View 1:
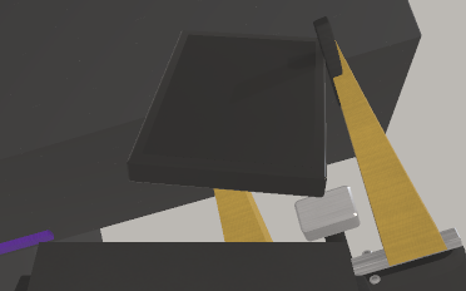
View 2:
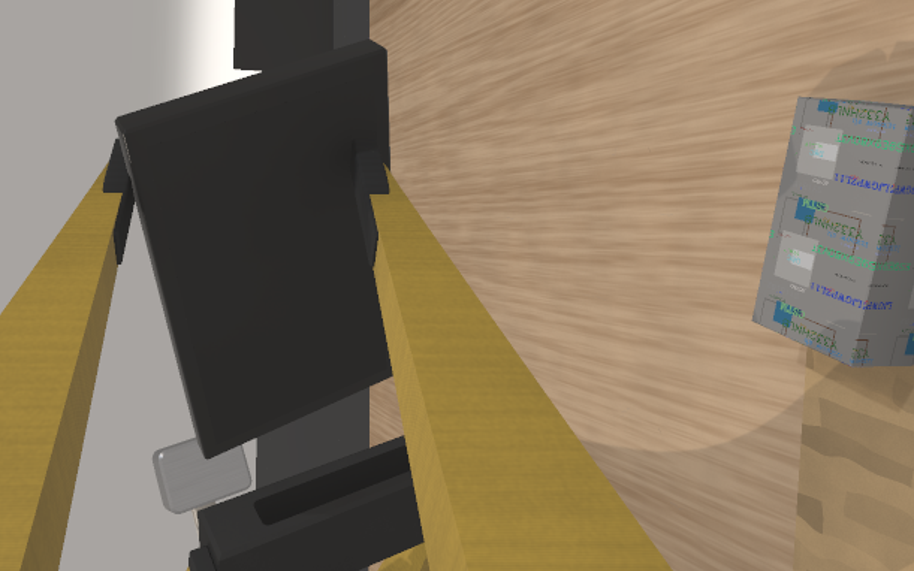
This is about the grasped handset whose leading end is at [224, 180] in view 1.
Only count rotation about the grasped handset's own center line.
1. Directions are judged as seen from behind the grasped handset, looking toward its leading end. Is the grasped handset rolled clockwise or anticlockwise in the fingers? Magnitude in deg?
anticlockwise, 24 degrees

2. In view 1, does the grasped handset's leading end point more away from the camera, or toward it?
toward

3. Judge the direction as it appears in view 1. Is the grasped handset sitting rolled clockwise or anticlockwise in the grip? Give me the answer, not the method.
clockwise
